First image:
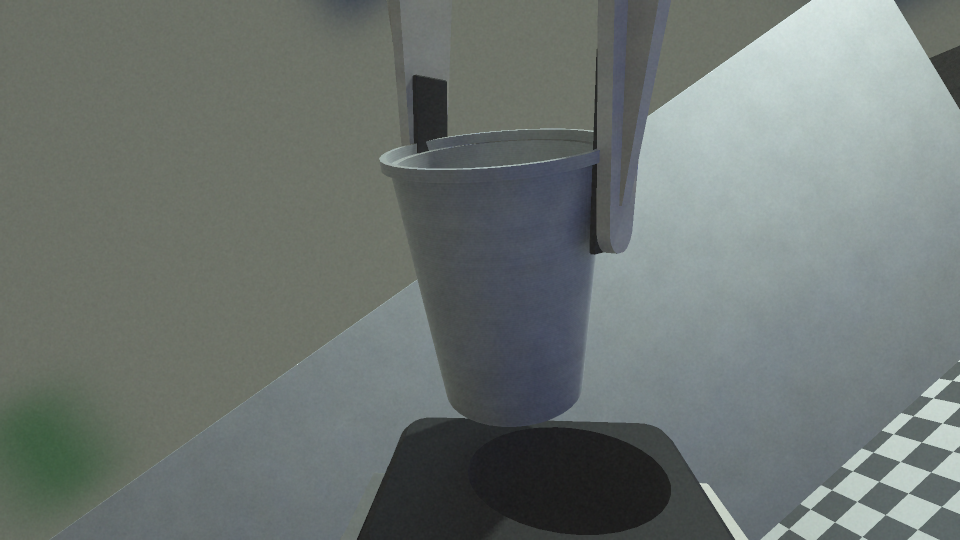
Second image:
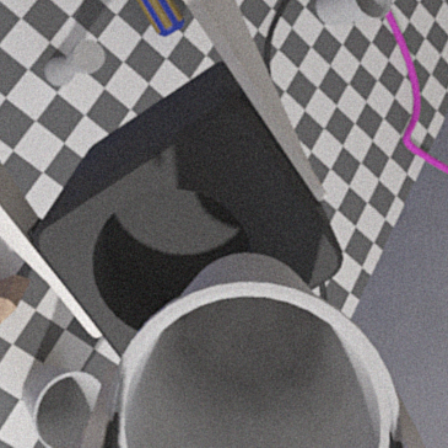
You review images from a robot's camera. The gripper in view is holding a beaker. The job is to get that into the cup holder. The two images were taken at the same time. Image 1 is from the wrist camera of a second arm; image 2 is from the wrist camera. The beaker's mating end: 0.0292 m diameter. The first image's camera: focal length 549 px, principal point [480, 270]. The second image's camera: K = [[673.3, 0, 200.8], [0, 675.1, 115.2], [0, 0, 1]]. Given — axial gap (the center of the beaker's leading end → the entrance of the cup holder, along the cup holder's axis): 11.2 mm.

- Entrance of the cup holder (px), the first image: [566, 471]
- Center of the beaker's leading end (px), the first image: [513, 384]
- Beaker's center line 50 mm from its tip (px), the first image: [496, 150]
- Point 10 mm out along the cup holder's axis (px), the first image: [568, 422]
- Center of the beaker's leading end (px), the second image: [248, 319]
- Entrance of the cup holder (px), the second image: [173, 266]
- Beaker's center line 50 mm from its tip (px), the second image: [251, 427]
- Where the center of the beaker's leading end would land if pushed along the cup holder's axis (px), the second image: [245, 295]
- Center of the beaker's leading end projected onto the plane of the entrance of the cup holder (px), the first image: [512, 433]
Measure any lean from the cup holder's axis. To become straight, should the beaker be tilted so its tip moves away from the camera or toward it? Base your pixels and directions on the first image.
It should be tilted so its tip moves toward the camera.
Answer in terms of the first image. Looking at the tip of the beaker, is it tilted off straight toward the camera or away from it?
Away
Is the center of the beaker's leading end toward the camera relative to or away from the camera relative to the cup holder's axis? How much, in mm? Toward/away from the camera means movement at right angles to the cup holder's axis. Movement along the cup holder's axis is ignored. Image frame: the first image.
Away, 14.6 mm
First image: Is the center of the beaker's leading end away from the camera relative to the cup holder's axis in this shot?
Yes
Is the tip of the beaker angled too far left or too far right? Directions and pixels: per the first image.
Too far right
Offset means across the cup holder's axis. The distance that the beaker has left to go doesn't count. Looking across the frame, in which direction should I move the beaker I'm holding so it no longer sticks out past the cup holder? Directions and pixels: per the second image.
To the left.
